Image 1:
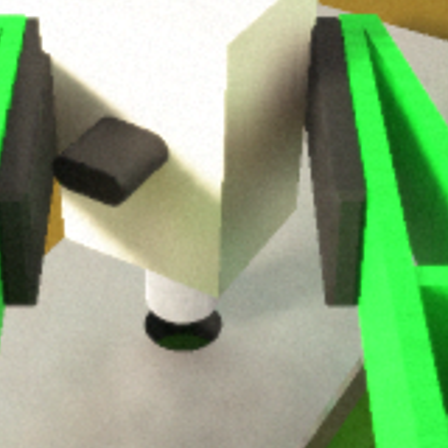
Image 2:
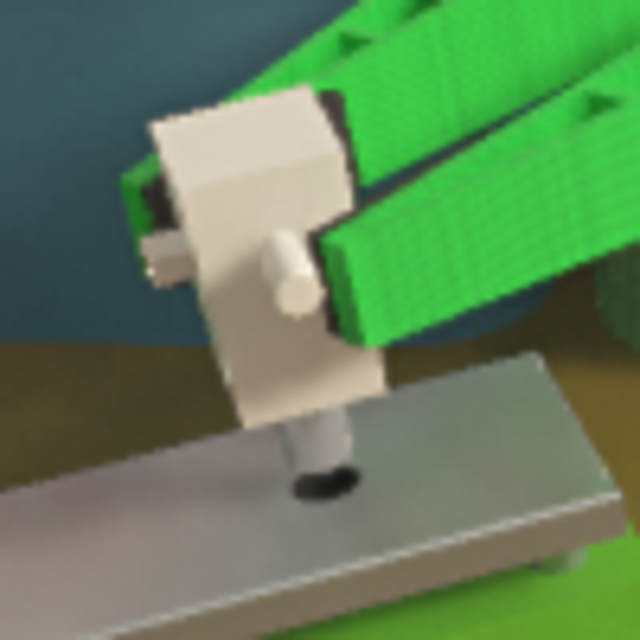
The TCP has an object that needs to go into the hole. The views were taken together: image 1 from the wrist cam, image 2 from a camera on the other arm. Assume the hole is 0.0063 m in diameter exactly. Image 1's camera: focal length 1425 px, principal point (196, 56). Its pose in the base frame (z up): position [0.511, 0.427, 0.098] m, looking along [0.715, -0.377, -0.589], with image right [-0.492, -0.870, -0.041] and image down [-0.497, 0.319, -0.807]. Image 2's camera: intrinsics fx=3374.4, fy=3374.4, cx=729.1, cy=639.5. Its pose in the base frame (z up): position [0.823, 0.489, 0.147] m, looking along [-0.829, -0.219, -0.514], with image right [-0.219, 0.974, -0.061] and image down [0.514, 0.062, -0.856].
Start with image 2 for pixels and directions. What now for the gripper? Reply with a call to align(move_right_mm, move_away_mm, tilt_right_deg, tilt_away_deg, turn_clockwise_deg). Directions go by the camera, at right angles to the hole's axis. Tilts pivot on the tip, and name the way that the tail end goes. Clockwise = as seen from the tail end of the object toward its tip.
align(0.0, 0.0, 0, 0, 0)
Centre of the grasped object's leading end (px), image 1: (182, 299)
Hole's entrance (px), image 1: (183, 324)
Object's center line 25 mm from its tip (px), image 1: (181, 31)
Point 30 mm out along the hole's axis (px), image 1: (181, 3)
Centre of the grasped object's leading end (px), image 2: (319, 456)
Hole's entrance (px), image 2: (326, 483)
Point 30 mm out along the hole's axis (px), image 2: (251, 164)
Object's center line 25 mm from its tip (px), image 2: (257, 190)
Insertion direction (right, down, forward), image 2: [0.14, 0.84, 0.53]
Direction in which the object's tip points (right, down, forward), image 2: [0.14, 0.84, 0.53]
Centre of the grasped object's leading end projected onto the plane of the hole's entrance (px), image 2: (326, 483)
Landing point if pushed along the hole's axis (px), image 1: (183, 324)

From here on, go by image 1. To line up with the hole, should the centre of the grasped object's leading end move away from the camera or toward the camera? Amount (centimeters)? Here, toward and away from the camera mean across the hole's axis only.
0.0 cm
